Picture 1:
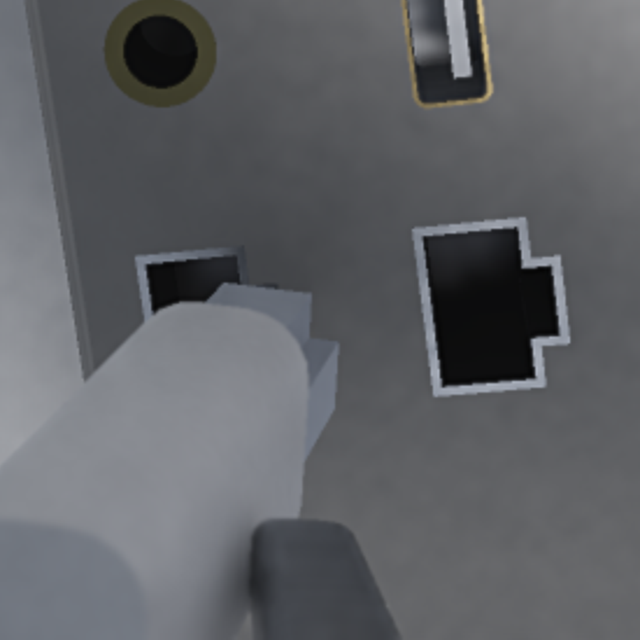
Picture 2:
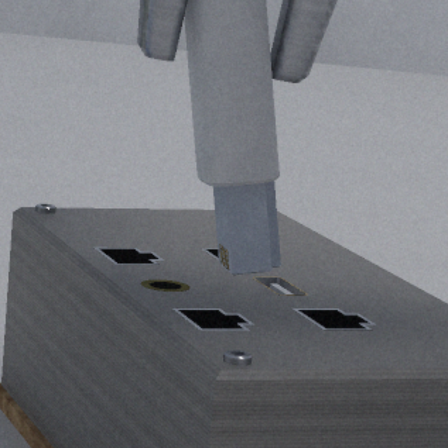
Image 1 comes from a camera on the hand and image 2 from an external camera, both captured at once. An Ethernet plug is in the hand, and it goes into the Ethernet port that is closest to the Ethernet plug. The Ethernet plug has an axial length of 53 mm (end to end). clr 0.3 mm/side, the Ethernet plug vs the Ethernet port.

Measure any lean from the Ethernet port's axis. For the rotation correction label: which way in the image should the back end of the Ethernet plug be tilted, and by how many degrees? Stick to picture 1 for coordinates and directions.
Right, 9°
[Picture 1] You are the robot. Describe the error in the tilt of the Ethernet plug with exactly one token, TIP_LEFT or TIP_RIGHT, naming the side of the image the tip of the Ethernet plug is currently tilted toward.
TIP_RIGHT
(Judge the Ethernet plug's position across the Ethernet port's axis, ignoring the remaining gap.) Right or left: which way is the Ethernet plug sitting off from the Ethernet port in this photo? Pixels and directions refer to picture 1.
right
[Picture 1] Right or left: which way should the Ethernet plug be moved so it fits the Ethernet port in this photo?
left
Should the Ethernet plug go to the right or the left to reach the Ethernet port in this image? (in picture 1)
The left
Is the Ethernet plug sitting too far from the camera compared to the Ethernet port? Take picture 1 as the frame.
No
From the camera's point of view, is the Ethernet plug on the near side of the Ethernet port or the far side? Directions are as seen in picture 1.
The near side.
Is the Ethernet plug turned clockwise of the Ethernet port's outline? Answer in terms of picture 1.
Yes.
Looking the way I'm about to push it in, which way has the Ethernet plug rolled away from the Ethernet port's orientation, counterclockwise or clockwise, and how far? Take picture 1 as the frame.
Clockwise, 10°.
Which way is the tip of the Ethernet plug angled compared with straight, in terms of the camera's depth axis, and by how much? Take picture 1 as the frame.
Away from the camera, 3°
